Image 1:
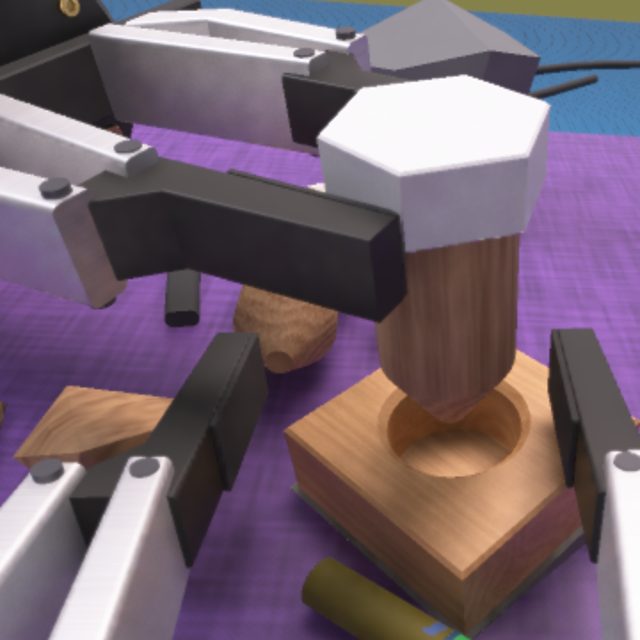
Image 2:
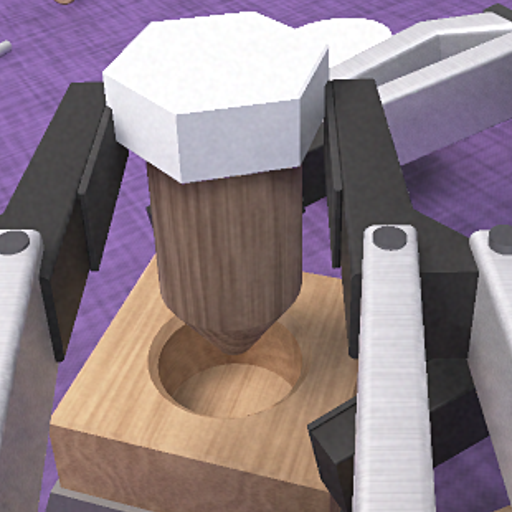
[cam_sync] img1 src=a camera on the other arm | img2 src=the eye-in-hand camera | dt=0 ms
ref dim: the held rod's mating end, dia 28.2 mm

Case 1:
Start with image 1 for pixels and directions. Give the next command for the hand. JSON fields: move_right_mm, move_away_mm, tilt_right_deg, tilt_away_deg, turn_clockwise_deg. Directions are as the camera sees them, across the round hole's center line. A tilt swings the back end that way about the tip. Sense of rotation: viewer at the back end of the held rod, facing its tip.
{"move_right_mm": 0.8, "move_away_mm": 0.8, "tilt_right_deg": 0, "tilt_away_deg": 0, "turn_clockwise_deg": 0}
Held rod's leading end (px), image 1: (450, 411)
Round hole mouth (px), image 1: (453, 419)
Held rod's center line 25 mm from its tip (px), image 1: (445, 321)
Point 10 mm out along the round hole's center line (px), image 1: (452, 386)
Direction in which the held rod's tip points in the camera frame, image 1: [0.03, 0.74, 0.67]
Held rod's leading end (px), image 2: (234, 342)
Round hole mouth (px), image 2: (230, 353)
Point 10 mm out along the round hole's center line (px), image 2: (228, 318)
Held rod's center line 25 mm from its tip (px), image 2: (229, 248)
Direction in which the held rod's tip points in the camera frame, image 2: [0.01, 0.85, 0.53]
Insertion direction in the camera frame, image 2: [0.01, 0.85, 0.53]
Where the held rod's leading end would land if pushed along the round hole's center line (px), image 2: (235, 354)
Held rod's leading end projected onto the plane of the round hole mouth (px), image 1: (450, 422)
